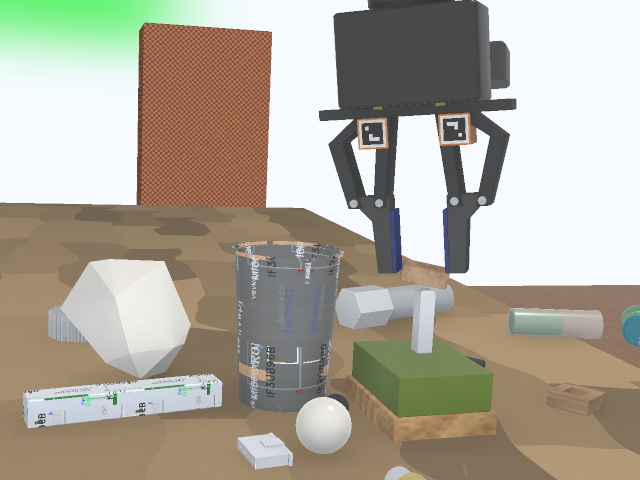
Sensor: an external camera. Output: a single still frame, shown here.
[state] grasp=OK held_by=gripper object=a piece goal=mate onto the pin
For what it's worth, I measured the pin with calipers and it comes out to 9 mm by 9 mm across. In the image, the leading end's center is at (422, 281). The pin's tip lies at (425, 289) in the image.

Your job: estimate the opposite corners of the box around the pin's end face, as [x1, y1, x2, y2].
[417, 288, 432, 290]
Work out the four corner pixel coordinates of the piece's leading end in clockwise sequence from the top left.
(400, 272), (443, 282), (446, 290), (400, 280)
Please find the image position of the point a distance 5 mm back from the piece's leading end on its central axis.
(424, 272)
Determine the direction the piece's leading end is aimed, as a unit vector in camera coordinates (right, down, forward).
[-0.20, 0.97, 0.13]
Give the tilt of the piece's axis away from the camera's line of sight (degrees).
81°
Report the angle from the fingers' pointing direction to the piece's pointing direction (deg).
15°
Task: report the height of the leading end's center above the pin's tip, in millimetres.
3.8 mm
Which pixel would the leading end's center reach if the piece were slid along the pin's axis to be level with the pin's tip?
(422, 287)
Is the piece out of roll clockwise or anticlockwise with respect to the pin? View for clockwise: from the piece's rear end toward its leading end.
Clockwise
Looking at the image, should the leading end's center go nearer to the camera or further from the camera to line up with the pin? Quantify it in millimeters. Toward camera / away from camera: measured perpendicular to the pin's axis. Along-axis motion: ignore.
Unclear from this view: somewhere between 11.0 mm nearer and 2.0 mm further. A closer look or another angle would help.
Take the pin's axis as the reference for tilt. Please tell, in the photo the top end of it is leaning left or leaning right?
right
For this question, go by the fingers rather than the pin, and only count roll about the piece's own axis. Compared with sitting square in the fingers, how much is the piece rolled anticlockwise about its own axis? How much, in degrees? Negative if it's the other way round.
15
